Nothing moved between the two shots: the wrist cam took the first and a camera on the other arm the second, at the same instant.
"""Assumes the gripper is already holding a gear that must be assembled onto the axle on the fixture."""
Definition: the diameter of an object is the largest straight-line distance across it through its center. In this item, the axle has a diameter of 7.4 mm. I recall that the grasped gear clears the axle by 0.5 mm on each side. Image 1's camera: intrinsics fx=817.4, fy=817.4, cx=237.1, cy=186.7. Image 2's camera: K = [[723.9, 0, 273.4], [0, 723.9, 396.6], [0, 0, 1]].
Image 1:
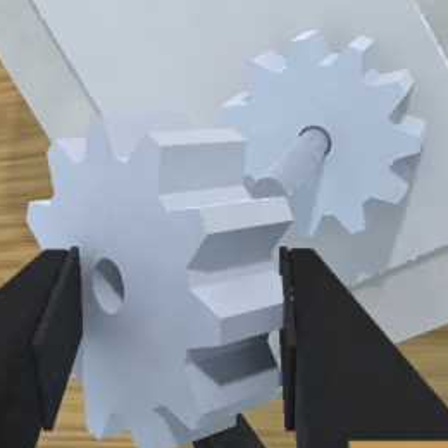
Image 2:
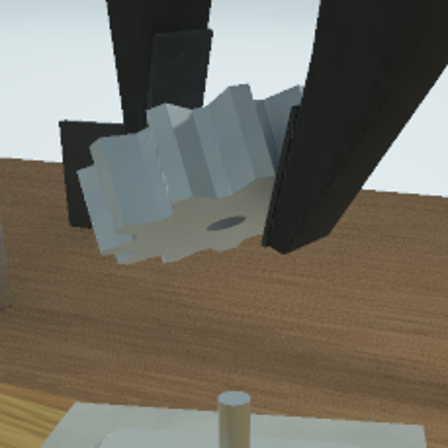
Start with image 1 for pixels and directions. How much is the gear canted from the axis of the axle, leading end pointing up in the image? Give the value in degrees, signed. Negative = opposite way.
-8
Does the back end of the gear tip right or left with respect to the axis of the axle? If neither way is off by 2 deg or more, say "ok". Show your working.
Leading end at [190, 269]
10 mm back along its center line: [140, 279]
If it were straight, that would be at [166, 295]
The difference has a component of 29.4 px left
At about 6.03 px/mm, that's 29.4 / 6.03 = 4.9 mm
Its back end leans asin(4.9 / 10) = 29° that way, so its leading end points right
=> Left
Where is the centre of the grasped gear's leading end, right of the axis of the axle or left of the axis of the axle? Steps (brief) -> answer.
Leading end at [190, 269], axle at [268, 194]
Gap along the axis ≈ 38.6 mm
Pushed straight on, it lands at [259, 193]
Its miss has a component of 8.9 px left
Scale that way ≈ 4.69 px/mm
Offset = 8.9 / 4.69 = 1.9 mm
=> Left
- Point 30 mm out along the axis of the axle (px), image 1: [219, 250]
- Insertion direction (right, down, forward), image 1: [0.32, -0.31, 0.89]
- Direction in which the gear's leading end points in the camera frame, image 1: [0.74, -0.09, 0.67]
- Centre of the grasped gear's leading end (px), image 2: [226, 223]
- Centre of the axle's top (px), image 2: [234, 398]
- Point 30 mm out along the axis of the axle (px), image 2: [233, 266]
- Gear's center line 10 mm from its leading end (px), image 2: [212, 175]
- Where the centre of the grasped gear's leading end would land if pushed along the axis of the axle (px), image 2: [228, 395]
